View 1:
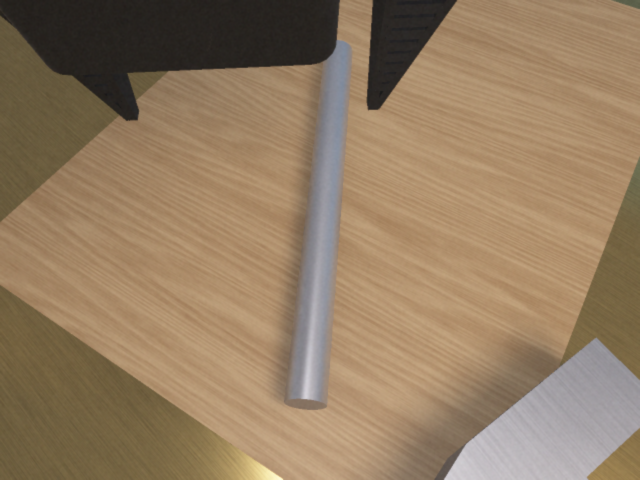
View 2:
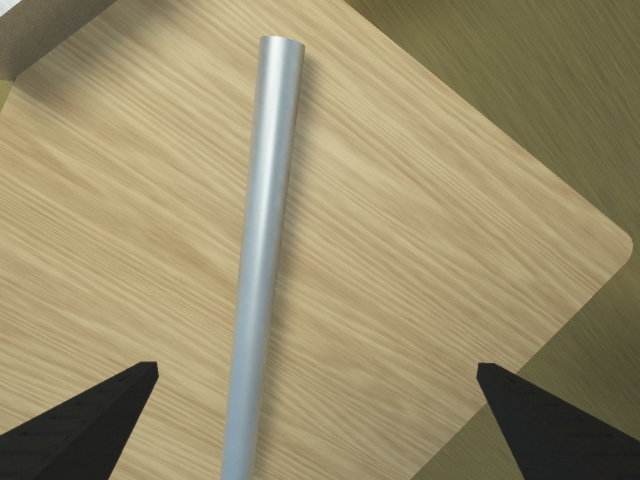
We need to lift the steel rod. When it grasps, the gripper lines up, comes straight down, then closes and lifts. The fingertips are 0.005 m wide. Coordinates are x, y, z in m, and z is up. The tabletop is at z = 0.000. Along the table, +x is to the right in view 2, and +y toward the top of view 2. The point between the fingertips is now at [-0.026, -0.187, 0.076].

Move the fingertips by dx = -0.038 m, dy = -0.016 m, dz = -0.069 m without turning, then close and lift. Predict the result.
It's held firmly, and lifts cleanly.
